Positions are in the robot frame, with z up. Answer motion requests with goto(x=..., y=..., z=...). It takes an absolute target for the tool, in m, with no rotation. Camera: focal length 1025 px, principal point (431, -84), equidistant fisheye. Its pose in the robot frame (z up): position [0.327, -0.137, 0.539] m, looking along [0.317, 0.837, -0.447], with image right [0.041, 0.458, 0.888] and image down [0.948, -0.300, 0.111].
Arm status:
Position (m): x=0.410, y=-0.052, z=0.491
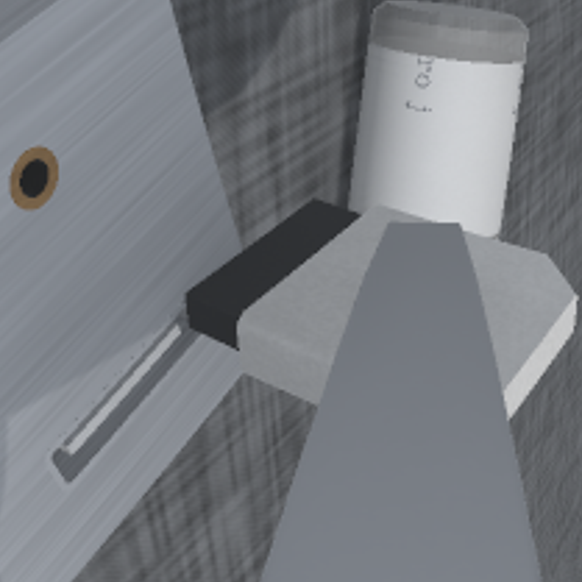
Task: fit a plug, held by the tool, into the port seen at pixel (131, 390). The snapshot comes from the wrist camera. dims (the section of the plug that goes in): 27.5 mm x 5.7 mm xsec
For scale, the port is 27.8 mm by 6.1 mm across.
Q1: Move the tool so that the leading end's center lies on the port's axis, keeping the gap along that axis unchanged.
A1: goto(x=0.415, y=-0.076, z=0.491)
